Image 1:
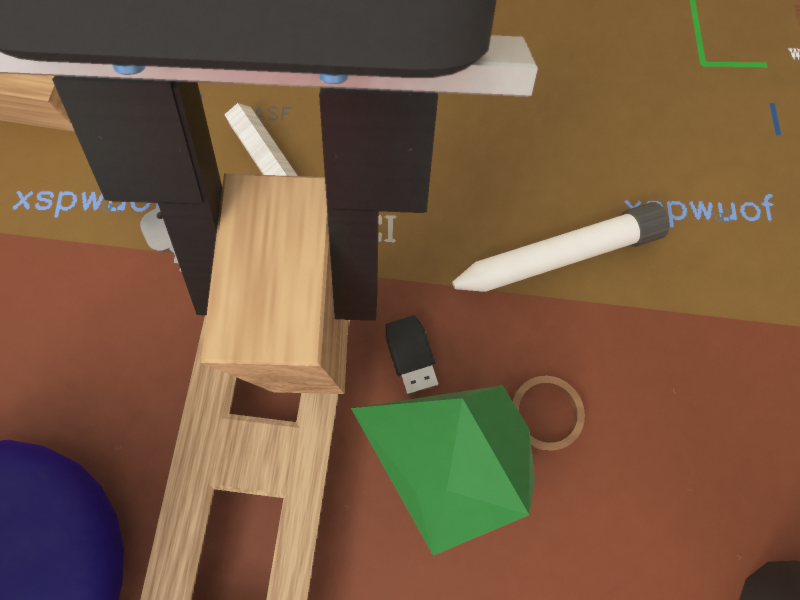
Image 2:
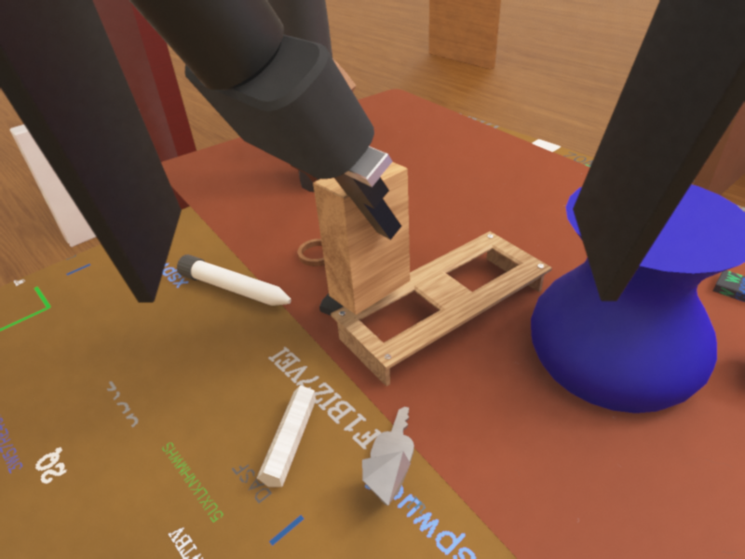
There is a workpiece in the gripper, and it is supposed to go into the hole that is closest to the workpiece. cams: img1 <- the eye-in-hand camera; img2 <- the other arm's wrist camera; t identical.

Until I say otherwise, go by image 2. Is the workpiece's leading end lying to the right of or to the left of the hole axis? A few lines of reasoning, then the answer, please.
Leading end at (370, 289), hole at (399, 313)
Gap along the axis ≈ 14.6 mm
Pushed straight in, it lands at (371, 306)
Its miss has a component of 27.9 px left
Scale that way ≈ 1.53 px/mm
Offset = 27.9 / 1.53 = 18.2 mm
=> Left
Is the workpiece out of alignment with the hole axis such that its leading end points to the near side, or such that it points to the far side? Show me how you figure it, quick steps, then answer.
Leading end at (370, 289)
50 mm back along its center line: (364, 222)
If it were straight, that would be at (365, 223)
The difference has a component of 1.4 px to the far side
At about 0.94 px/mm, that's 1.4 / 0.94 = 1.5 mm
Its rear end leans asin(1.5 / 50) = 2° that way, so its leading end points to the near side
=> Near side
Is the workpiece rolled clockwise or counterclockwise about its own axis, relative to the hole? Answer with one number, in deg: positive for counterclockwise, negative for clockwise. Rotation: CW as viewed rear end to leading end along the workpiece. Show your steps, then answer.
Across its leading end, its midline runs from (343, 305) to (395, 274)
Matched to the hole, that would run from (341, 303) to (397, 275)
So it's rolled about 6° counterclockwise
=> 6
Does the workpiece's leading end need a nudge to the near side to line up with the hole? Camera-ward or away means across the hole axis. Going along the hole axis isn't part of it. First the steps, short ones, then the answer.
Image 2: leading end at (370, 289), hole at (399, 313)
Image 1: leading end at (313, 332), hole at (272, 358)
Let g be the gap along the axis, d the offset away from image 2's camera, and s the offset to the right in image 2
s ≈ -18.2 mm
In image 2 it looks 15.8 mm out along the axis: 0.73 g + 0.68 d + 0.02 s = 15.8
In image 1 it looks -6.5 mm out along the axis: 0.28 g - 0.95 d + 0.15 s = -6.5
Solving: g = 14.5 mm, d = 8.2 mm
=> Yes
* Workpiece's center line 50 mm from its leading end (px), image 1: (291, 298)
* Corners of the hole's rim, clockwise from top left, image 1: (251, 299), (315, 307), (295, 422), (227, 413)
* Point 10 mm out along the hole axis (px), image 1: (266, 354)
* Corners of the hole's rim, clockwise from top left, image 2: (358, 317), (414, 287), (440, 308), (383, 341)
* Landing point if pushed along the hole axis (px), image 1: (318, 339)
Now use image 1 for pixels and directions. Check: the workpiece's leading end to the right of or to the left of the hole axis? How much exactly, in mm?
Right, 18.3 mm
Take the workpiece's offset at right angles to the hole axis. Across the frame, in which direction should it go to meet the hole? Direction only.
left
